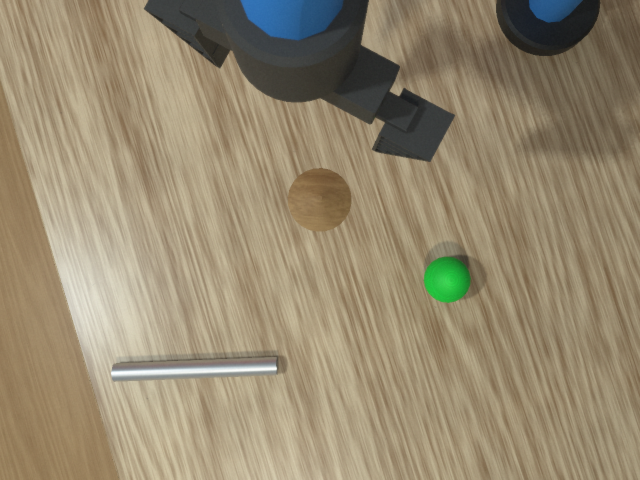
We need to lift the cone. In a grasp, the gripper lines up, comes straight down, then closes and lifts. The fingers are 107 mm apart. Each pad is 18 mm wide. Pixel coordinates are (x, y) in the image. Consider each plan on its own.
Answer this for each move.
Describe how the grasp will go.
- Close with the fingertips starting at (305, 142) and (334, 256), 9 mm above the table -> It slips out of the fingers as they lift.
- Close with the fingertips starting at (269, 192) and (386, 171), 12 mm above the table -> It slips out as the fingers close.
